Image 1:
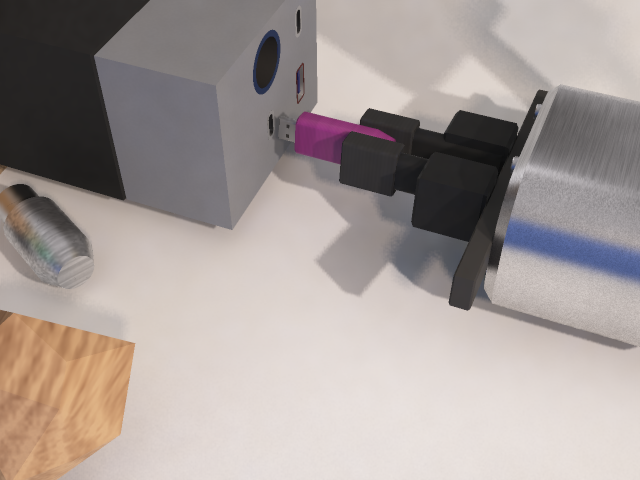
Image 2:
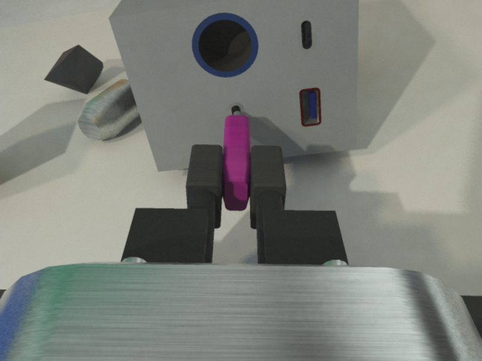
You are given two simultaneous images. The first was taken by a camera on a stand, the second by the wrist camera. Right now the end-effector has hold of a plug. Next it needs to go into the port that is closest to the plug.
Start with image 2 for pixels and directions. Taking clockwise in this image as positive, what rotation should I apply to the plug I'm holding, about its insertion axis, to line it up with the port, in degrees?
-9°
